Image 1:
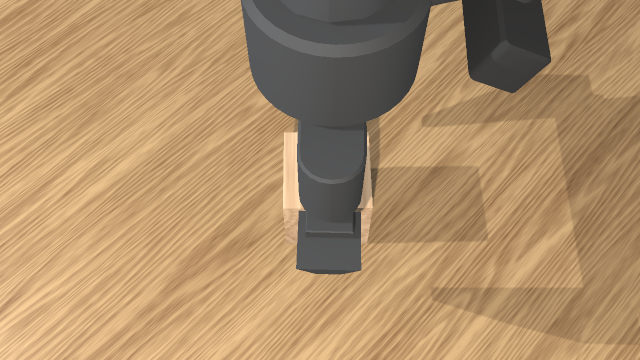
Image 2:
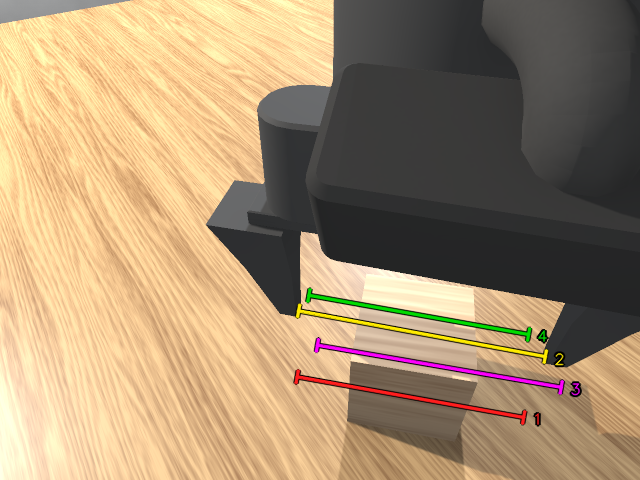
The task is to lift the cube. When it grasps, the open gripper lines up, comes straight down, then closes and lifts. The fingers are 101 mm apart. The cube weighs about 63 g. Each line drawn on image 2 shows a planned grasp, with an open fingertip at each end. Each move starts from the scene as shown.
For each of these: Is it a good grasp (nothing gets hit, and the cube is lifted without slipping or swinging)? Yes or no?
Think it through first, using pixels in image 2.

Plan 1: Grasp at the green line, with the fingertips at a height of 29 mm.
Open fingertips: [308, 295] and [528, 334]
Way in: clear.
The fingers overlap it by 18 mm from their tips.
Width at the pads: 47 mm
Once gripped, the pads press on it head-on.
Weight: about 63 g
Center of mass: [409, 355], 21 mm horizontally from the middle of where it's gripped
The pads can hold that.
Answer: Yes

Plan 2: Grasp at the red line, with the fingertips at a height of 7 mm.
Open fingertips: [297, 376] and [523, 417]
Way in: clear.
The fingers overlap it by 40 mm from their tips.
Width at the pads: 46 mm
Once gripped, the pads press on it head-on.
Weight: about 63 g
Center of mass: [409, 355], 10 mm horizontally from the middle of where it's gripped
The pads can hold that.
Answer: Yes
